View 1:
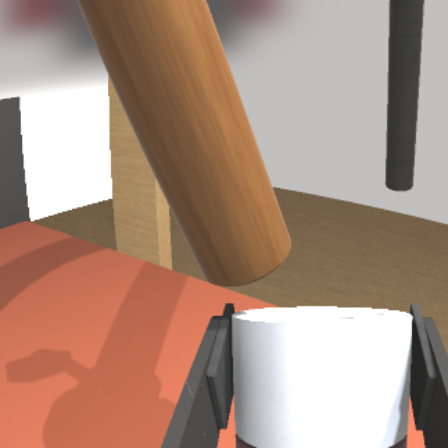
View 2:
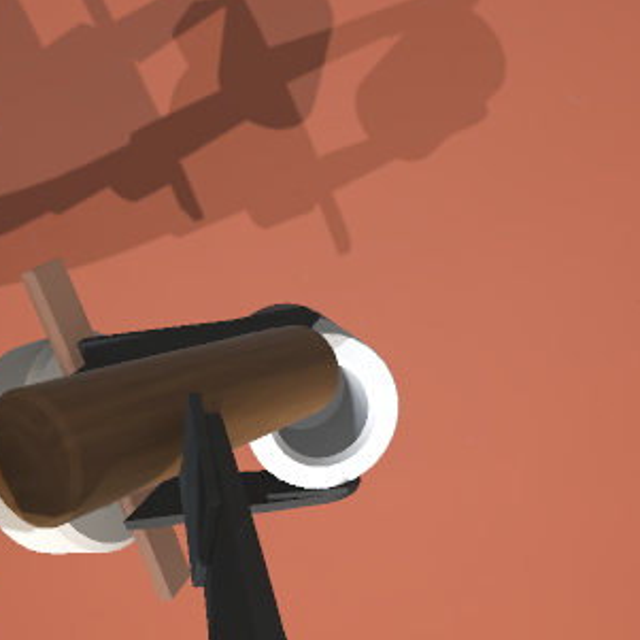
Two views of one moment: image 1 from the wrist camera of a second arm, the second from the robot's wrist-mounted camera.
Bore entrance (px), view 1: [322, 312]
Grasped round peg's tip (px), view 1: [248, 259]
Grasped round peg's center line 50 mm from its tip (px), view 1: [168, 67]
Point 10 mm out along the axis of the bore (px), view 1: [322, 273]
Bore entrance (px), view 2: [323, 413]
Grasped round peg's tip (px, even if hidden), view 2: [300, 369]
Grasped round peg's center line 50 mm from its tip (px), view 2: [187, 407]
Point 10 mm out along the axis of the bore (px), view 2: [332, 424]
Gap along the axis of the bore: 13.5 mm
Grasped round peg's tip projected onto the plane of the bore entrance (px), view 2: [290, 358]
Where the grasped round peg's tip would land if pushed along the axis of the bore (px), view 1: [248, 314]

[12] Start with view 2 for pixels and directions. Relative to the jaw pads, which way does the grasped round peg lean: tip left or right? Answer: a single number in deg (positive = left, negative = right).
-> -43

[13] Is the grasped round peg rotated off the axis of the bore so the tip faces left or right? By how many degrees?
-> Right, 39 degrees

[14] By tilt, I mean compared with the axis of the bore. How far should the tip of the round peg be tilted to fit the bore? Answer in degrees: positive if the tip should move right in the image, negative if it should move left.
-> -39°

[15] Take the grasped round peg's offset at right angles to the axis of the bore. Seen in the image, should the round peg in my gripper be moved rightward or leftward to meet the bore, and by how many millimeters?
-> Rightward, 11.3 mm

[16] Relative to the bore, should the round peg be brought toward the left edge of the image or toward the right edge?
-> It should be brought toward the right edge.

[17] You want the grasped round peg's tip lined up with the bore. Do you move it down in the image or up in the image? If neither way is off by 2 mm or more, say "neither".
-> Down

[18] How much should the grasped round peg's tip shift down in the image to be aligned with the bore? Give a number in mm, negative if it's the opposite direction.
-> 15.1

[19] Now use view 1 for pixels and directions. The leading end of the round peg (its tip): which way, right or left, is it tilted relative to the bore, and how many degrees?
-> Right, 17°
